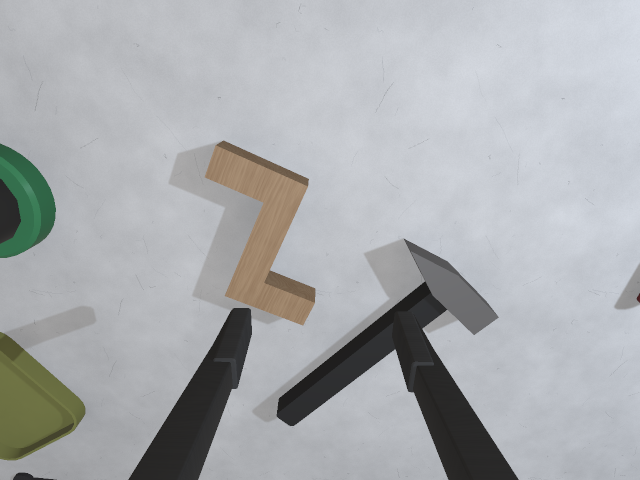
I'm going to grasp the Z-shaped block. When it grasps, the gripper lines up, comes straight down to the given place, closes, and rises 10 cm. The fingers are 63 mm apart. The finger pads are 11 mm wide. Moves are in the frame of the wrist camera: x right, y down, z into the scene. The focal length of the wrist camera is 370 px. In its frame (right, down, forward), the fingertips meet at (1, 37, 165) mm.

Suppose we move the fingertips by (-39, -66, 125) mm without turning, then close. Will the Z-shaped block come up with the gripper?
Yes

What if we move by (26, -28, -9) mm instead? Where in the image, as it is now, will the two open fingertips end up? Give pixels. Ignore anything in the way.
(308, 260) and (457, 263)

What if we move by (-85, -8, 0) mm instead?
(61, 303) and (203, 306)

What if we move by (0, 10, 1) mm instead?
(252, 342) and (392, 345)

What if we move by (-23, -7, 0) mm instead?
(199, 306) and (340, 309)

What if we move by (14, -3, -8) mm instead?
(281, 317) and (429, 320)

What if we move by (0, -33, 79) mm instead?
(273, 245) and (369, 247)

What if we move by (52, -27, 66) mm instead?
(355, 255) and (455, 257)

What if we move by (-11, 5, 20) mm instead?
(236, 321) and (362, 324)
